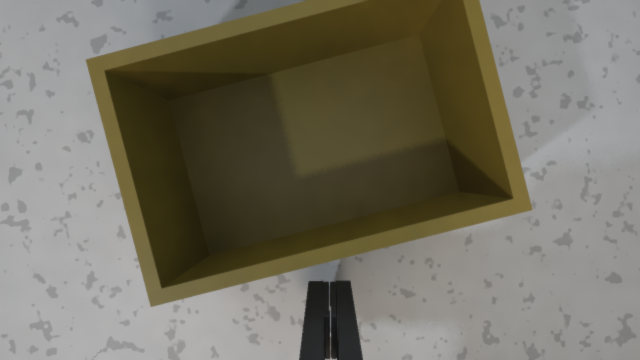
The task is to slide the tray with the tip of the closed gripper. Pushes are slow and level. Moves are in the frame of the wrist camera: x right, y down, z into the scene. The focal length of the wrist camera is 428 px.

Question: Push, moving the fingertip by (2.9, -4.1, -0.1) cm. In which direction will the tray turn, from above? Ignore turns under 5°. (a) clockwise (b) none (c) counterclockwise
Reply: c

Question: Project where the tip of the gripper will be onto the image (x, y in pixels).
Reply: (415, 183)

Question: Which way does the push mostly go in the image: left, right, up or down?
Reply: up

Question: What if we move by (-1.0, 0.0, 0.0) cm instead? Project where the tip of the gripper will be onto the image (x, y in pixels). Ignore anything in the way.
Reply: (299, 302)

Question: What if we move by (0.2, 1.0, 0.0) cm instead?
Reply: (336, 330)
